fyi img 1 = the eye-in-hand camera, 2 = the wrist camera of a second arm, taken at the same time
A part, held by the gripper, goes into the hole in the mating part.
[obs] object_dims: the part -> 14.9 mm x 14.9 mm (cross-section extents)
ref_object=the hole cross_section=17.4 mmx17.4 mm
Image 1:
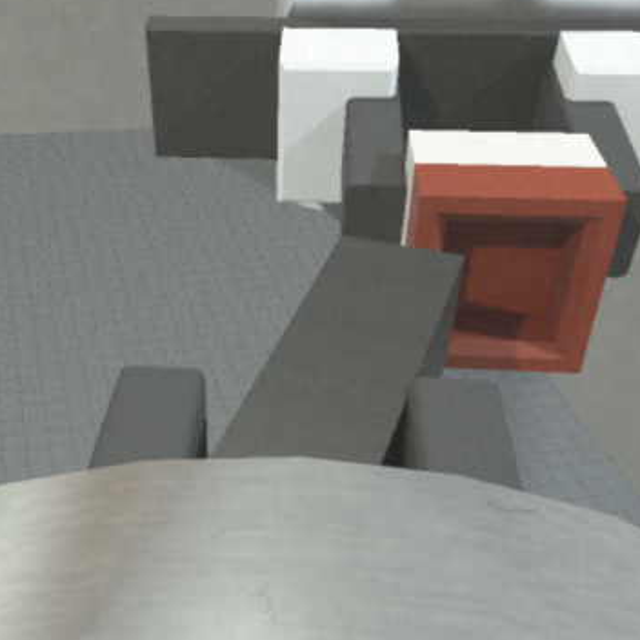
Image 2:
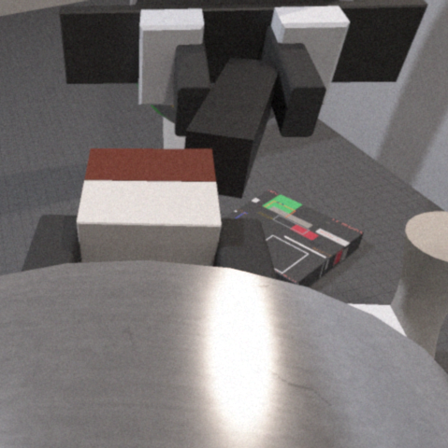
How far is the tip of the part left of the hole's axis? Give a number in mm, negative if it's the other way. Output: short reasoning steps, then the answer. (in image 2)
Leading end at (214, 165), hole at (148, 197)
Gap along the axis ≈ 8.7 mm
Pushed straight in, it lands at (217, 188)
Its miss has a component of 69.0 px right
Scale that way ≈ 4.56 px/mm
Offset = 69.0 / 4.56 = 15.1 mm
So: -15.1
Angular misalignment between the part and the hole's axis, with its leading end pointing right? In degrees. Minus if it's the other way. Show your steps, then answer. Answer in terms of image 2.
Leading end at (214, 165)
50 mm back along its center line: (248, 90)
If it were straight, that would be at (202, 71)
The difference has a component of 46.4 px right
At about 3.42 px/mm, that's 46.4 / 3.42 = 13.6 mm
Its back end leans asin(13.6 / 50) = 16° that way, so its leading end points left
So: -16
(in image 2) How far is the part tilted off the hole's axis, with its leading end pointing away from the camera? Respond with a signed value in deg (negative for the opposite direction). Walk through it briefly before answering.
Leading end at (214, 165)
50 mm back along its center line: (248, 90)
If it were straight, that would be at (202, 71)
The difference has a component of 20.9 px away from the camera
At about 3.22 px/mm, that's 20.9 / 3.22 = 6.5 mm
Its back end leans asin(6.5 / 50) = 7° that way, so its leading end points toward the camera
So: -7
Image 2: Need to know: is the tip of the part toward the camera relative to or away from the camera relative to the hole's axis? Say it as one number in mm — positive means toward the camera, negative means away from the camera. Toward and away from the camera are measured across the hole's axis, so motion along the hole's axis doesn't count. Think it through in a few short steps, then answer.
Image 2: leading end at (214, 165), hole at (148, 197)
Image 1: leading end at (396, 298), hole at (504, 289)
Let g be the gap along the axis, d the offset away from image 2's camera, and s the offset to the right in image 2
s ≈ 15.1 mm
In image 2 it looks 7.5 mm out along the axis: 0.61 g - 0.79 d + 0.09 s = 7.5
In image 1 it looks -3.2 mm out along the axis: 0.49 g + 0.76 d - 0.44 s = -3.2
Solving: g = 8.7 mm, d = -1.1 mm
So: 1.1
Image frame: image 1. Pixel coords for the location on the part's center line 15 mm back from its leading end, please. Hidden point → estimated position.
(362, 368)
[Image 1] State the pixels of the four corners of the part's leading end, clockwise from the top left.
(341, 234), (464, 255), (447, 358), (335, 335)
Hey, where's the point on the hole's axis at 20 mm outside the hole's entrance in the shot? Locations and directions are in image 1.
(528, 371)
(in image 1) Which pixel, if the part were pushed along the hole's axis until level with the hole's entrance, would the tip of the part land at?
(393, 266)
